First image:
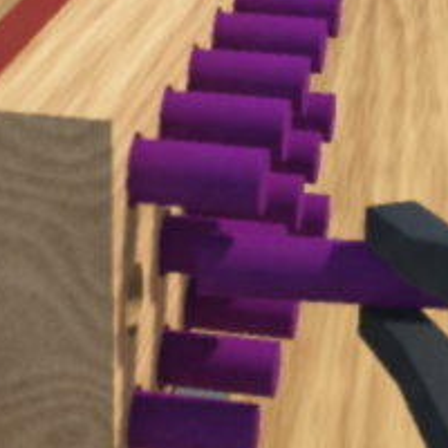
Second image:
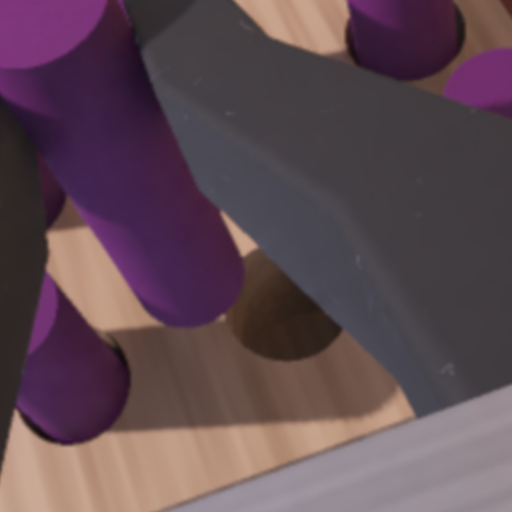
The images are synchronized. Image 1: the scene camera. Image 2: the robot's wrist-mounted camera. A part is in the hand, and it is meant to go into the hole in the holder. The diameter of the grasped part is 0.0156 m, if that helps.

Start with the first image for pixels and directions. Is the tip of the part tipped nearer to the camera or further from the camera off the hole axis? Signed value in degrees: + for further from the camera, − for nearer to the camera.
-4
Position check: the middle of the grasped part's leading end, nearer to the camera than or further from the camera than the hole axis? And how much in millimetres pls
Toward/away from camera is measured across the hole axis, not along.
nearer, 3.4 mm
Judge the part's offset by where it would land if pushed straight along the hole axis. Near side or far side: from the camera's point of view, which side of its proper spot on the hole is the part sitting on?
Near side
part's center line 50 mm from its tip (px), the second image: (70, 68)
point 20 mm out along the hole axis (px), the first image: (214, 308)
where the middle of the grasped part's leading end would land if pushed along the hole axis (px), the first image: (136, 256)
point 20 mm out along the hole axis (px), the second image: (262, 243)
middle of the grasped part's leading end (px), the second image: (188, 275)
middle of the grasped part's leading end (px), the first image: (200, 263)
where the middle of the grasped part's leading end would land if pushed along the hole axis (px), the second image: (212, 316)
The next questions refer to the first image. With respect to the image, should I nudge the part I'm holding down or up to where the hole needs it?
down
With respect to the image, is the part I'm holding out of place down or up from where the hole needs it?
up
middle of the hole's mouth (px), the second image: (285, 299)
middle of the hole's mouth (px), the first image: (135, 299)
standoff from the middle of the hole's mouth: 15.9 mm
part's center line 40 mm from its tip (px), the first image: (365, 272)
